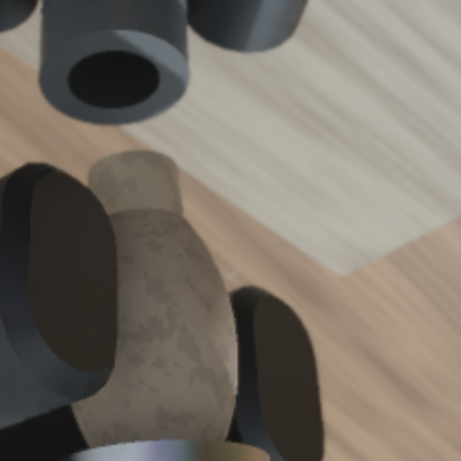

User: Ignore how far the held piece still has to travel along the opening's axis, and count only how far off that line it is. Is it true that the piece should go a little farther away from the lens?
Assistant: Yes
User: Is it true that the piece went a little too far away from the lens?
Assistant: No
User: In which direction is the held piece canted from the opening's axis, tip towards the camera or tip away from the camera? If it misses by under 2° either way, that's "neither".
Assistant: towards
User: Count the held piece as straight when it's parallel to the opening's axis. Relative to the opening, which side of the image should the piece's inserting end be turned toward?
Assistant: Right
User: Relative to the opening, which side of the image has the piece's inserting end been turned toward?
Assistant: Left
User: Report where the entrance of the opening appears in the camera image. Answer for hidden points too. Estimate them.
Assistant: (113, 80)
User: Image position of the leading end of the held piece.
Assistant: (132, 170)
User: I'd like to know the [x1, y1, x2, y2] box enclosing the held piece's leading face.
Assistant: [89, 150, 175, 189]
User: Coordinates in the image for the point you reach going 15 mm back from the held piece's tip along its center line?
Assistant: (145, 320)
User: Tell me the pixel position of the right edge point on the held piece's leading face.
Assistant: (176, 167)
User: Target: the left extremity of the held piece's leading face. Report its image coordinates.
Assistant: (89, 173)
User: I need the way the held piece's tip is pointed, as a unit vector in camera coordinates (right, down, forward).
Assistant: [-0.02, -0.91, 0.42]
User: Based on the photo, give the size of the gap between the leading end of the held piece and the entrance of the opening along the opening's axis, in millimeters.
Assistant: 12
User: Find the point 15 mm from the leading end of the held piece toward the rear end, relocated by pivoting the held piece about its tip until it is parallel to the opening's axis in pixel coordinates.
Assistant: (135, 310)
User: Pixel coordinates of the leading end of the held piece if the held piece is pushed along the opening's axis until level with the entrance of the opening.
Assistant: (130, 72)
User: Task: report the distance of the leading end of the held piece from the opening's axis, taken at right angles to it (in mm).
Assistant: 2
